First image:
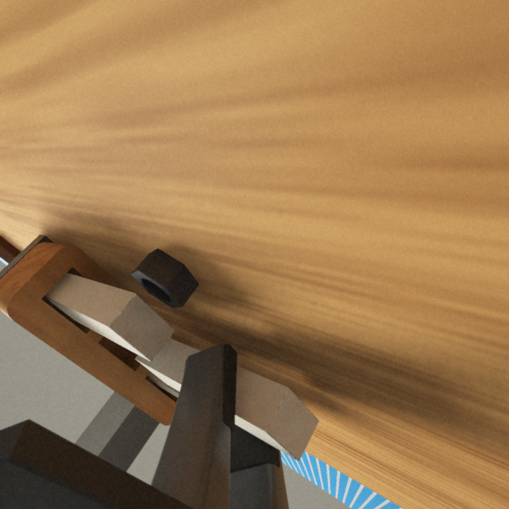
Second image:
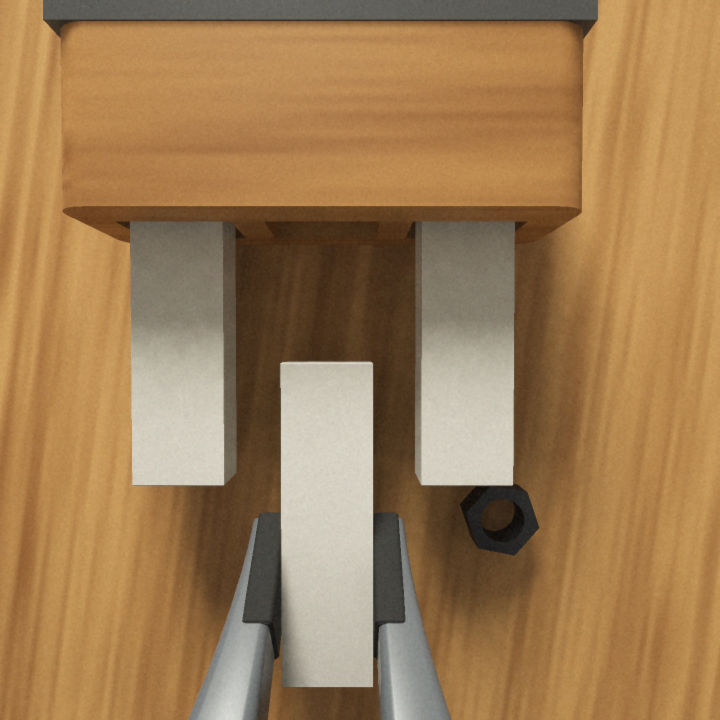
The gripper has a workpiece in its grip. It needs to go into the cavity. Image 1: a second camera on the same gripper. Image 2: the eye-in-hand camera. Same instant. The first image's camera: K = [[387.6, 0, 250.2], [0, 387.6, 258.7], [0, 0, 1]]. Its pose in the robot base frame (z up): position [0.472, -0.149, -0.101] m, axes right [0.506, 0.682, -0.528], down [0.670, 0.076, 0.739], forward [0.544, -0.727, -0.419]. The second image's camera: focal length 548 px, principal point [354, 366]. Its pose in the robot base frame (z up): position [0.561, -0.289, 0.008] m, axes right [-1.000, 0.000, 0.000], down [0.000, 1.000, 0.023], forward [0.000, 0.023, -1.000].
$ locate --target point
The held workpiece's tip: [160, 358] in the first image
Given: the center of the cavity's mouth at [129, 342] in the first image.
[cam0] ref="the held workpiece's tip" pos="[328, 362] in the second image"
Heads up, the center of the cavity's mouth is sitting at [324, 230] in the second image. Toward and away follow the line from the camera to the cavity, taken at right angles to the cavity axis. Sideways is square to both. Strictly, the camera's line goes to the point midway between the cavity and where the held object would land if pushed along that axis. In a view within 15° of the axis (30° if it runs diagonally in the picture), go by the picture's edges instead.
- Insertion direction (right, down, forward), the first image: [-0.68, -0.08, 0.73]
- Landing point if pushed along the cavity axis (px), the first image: [128, 341]
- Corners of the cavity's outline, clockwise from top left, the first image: [124, 312], [157, 341], [135, 371], [98, 343]
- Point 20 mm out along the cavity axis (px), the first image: [150, 352]
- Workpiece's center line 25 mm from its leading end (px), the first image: [196, 376]
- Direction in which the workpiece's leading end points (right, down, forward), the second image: [0.00, -1.00, -0.03]
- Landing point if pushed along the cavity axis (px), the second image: [328, 230]
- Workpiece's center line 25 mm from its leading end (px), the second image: [328, 470]
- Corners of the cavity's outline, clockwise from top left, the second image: [263, 221], [379, 221], [376, 238], [275, 238]
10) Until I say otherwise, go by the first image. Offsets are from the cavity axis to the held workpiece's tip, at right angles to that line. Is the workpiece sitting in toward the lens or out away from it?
in
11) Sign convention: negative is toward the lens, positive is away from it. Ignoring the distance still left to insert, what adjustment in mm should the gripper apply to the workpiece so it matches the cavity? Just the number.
1.0
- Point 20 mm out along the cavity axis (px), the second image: [324, 318]
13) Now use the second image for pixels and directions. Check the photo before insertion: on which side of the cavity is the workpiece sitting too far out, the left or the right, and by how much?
The right, 0.9 mm
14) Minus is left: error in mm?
0.9 mm
